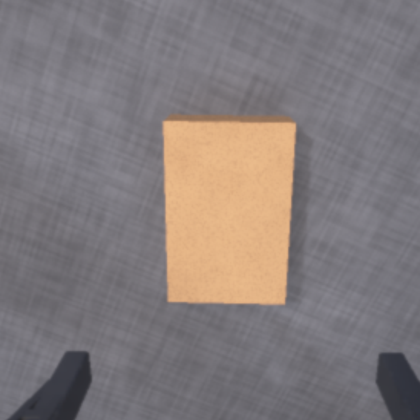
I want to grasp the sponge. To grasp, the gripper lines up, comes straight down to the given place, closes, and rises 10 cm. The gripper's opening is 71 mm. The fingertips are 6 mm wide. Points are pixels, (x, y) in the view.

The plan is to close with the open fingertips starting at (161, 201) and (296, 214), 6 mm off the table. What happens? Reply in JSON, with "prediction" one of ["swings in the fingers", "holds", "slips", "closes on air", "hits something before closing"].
{"prediction": "holds"}
